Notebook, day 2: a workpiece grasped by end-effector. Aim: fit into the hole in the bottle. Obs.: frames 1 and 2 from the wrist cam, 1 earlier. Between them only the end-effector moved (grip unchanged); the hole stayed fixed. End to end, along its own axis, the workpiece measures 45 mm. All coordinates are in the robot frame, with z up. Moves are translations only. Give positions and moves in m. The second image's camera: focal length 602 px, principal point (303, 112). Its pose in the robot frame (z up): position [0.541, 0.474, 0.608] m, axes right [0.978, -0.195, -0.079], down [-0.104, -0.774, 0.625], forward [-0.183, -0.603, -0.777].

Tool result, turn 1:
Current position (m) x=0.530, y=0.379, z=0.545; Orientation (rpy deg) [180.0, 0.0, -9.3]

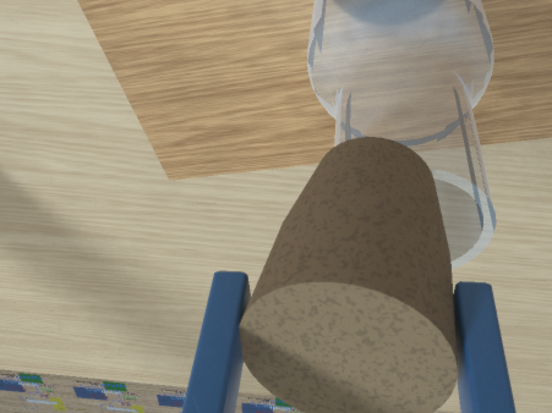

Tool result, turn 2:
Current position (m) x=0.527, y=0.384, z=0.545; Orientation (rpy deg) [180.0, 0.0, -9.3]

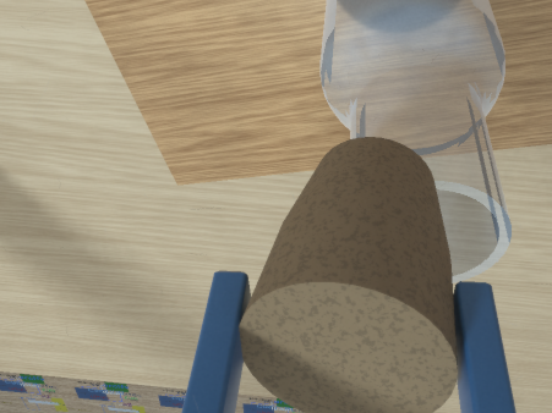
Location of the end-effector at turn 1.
x=0.530, y=0.379, z=0.545
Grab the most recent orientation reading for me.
[180.0, 0.0, -9.3]
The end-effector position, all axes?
x=0.527, y=0.384, z=0.545
